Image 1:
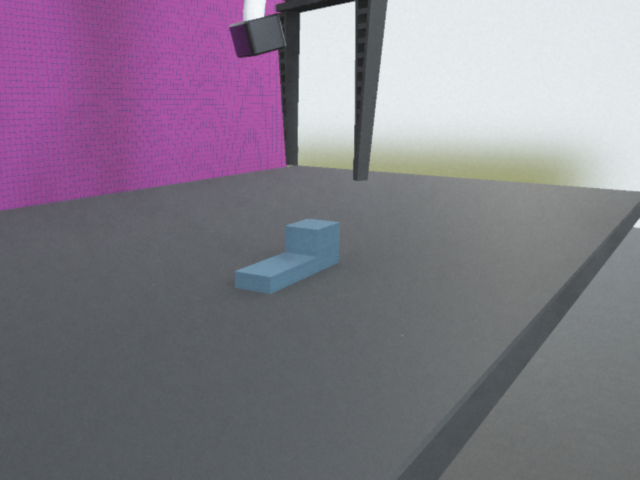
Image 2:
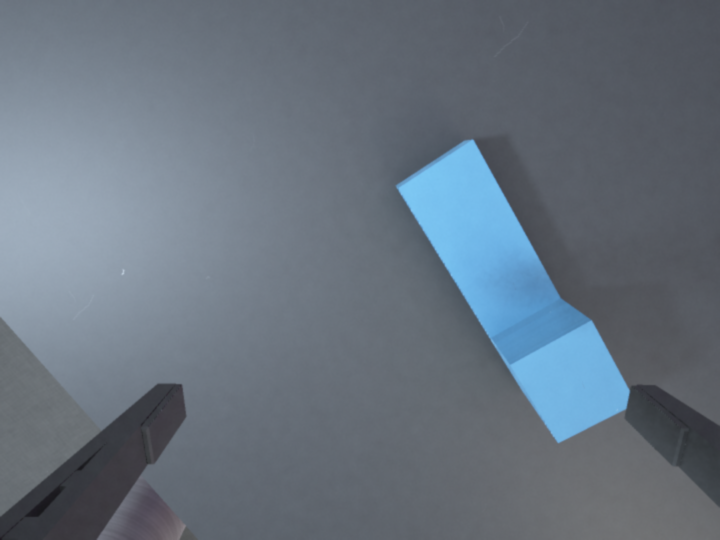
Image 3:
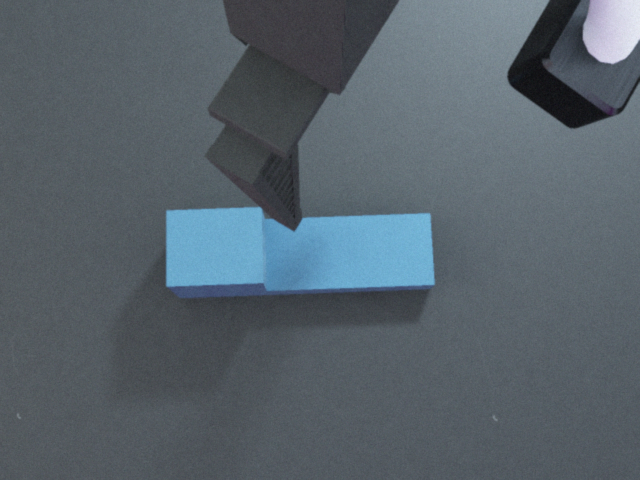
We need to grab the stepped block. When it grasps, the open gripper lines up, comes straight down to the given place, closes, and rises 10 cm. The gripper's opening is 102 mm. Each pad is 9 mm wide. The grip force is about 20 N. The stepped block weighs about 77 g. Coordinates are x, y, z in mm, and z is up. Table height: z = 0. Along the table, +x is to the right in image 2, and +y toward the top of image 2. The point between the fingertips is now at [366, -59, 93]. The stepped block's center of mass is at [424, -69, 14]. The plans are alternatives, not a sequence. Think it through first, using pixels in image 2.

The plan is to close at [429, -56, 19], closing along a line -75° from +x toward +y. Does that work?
Open fingertips: [522, 163] and [560, 397]
Their height above the table: 19 mm
Way in: a finger hits the stepped block at [592, 421].
Answer: No.

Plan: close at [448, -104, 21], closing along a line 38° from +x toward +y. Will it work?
Open fingertips: [475, 457] and [685, 329]
Their height above the table: 21 mm
Way in: clear.
The fingers overlap it by 16 mm from their tips.
Width at the pads: 33 mm
Once gripped, the pads press on it head-on.
Weight: about 77 g
Center of mass: [522, 313], 43 mm horizontally from the middle of where it's gripped
The pads can hold that.
Answer: Yes.
